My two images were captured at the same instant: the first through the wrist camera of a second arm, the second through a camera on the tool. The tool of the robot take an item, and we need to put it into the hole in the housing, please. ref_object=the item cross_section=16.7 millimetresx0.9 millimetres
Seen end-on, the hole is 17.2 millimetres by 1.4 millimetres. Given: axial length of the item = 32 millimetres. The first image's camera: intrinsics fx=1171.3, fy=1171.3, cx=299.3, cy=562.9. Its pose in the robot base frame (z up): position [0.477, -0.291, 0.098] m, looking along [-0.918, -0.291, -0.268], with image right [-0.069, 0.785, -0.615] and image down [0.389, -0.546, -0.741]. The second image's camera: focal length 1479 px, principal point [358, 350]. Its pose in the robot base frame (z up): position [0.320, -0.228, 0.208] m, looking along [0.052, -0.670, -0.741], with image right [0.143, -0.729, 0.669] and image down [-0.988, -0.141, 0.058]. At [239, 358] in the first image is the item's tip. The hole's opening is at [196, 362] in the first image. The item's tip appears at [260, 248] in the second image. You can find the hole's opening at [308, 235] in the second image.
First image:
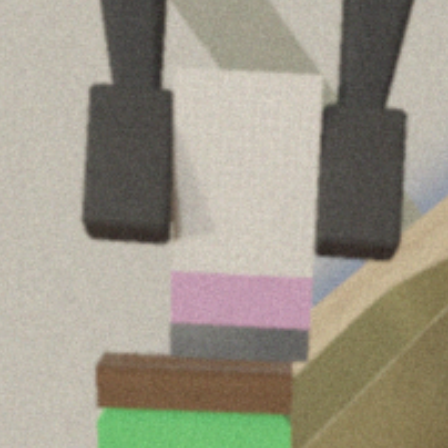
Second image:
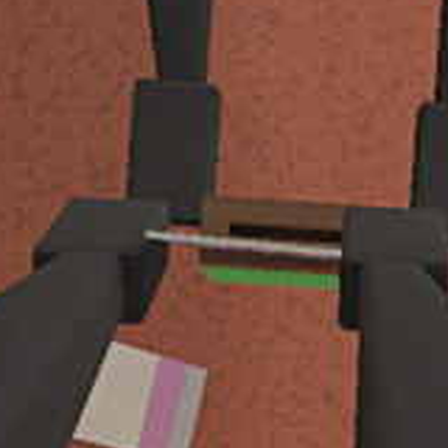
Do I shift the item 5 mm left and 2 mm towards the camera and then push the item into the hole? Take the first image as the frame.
Not yet. Tilt the item's tail end 6° towards the camera, pivoting on its tip. Then make that move, and push it straight in.
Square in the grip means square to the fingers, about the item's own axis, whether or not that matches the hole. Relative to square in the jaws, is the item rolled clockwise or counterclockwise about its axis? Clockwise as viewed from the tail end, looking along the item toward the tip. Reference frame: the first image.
Clockwise
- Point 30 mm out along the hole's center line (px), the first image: [199, 92]
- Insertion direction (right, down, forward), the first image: [-0.04, 0.92, 0.39]
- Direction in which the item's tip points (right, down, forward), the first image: [-0.05, 0.95, 0.30]
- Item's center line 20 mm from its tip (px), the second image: [251, 245]
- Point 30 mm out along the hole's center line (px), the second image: [308, 192]
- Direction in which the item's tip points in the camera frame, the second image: [-0.02, -0.06, 1.00]
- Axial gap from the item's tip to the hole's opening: 0 mm
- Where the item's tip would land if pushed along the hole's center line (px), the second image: [260, 248]
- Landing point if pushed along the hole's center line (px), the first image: [239, 360]
